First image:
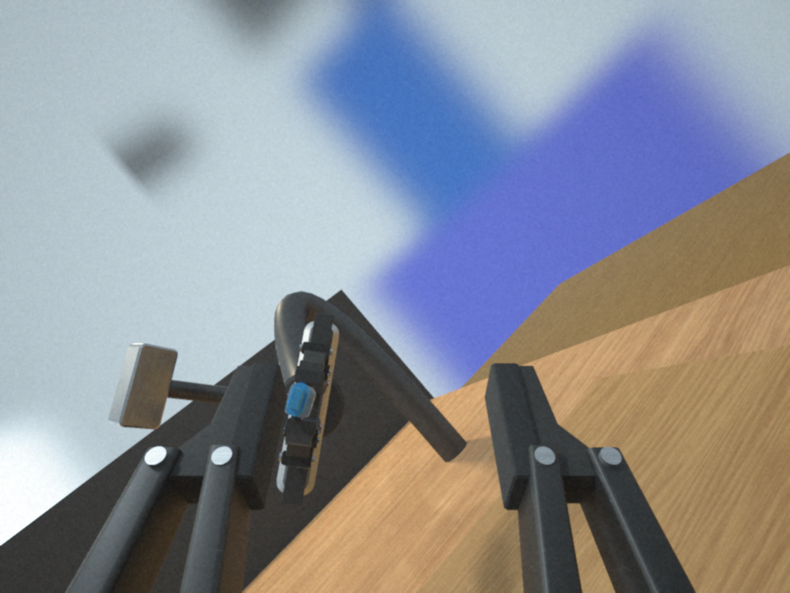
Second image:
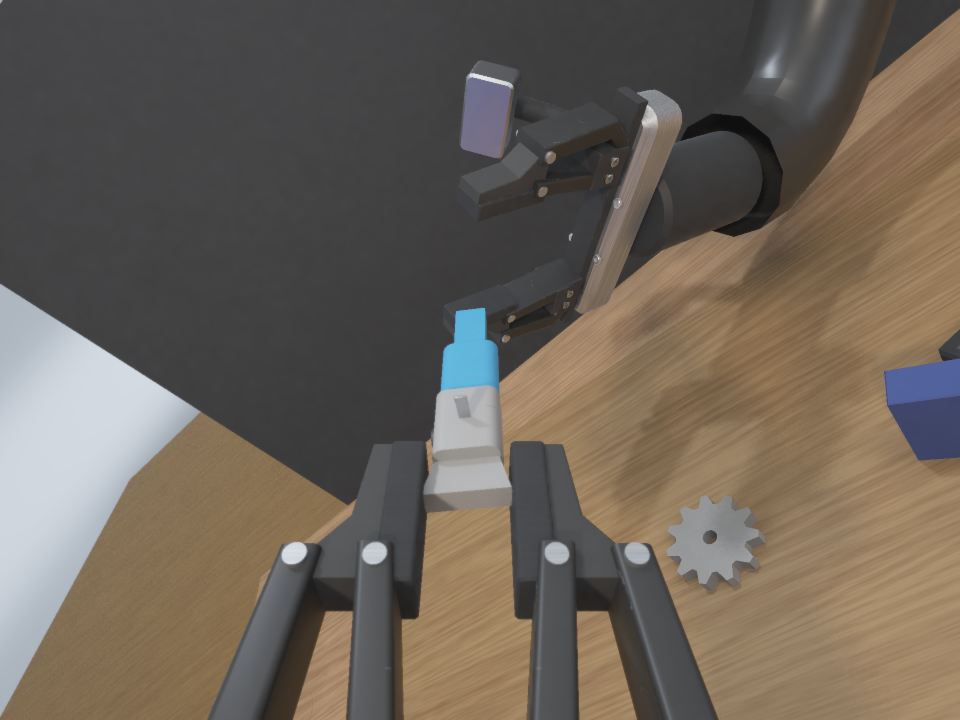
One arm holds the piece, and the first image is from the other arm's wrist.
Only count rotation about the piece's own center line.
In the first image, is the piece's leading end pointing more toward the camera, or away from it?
toward
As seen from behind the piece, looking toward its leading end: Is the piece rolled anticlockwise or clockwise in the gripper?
anticlockwise
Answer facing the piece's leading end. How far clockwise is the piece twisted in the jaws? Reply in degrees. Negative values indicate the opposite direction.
8
